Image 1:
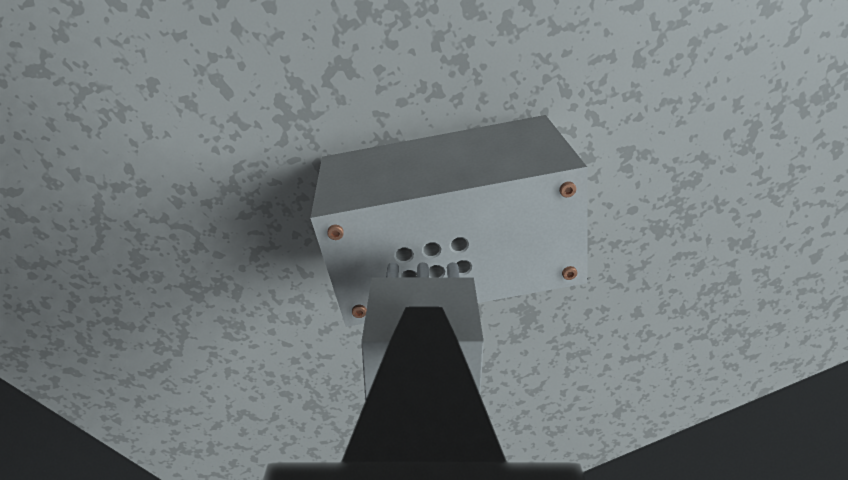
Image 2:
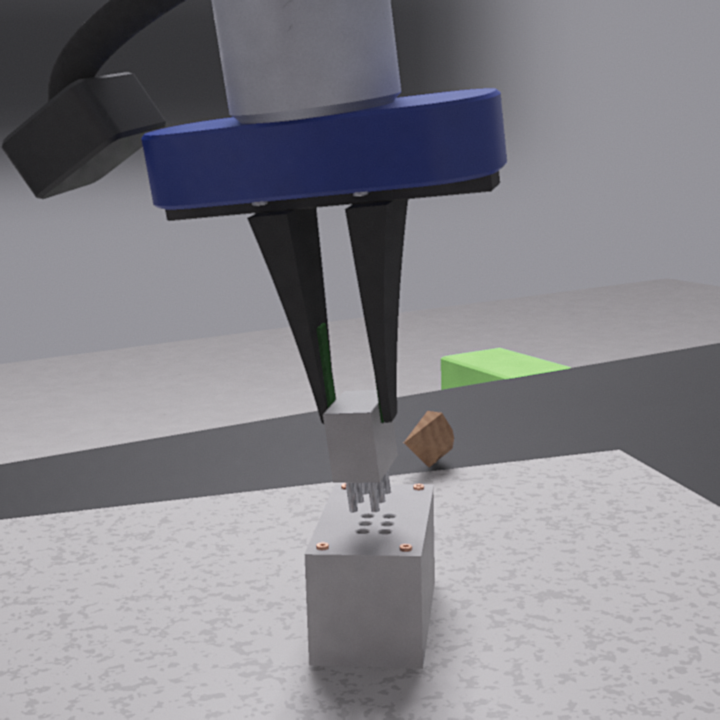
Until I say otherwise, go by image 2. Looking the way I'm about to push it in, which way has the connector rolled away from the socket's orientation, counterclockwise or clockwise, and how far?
Clockwise, 10°.
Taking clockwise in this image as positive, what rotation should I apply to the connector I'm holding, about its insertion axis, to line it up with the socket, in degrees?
-10°
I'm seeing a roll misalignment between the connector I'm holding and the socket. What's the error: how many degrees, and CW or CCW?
10° CW
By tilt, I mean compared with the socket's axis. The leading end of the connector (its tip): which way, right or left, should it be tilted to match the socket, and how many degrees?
Left, 6°
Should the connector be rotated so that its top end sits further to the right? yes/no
yes
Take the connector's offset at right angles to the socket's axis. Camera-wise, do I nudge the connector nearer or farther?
farther
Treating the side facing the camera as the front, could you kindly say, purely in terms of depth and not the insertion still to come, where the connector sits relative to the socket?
In front of it
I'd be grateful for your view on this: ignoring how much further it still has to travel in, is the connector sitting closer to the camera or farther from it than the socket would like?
closer
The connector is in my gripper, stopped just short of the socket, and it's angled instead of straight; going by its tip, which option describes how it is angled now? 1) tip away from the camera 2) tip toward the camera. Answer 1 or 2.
1
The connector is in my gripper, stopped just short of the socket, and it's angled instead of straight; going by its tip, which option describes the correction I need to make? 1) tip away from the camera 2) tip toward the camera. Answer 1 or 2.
2
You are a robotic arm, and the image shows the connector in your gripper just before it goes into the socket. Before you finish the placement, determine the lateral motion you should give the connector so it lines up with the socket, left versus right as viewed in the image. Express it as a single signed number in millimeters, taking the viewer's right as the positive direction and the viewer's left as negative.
+1.8 mm
